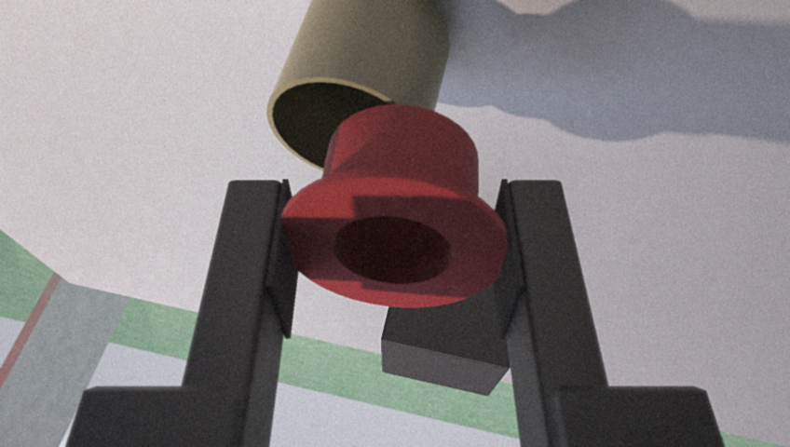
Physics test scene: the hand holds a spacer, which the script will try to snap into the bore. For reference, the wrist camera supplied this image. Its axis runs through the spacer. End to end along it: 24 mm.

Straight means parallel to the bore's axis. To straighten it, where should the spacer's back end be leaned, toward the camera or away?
It should be leaned away from the camera.
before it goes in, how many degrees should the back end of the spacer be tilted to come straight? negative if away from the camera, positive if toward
-9.2°
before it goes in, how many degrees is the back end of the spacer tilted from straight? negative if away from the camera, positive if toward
+9.2°
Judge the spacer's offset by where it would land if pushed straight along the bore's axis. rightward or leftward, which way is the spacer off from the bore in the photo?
rightward
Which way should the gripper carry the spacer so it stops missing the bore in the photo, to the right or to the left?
It should carry it to the left.
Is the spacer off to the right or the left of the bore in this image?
The right
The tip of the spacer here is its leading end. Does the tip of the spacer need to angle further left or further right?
Further right
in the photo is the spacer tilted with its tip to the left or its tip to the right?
left
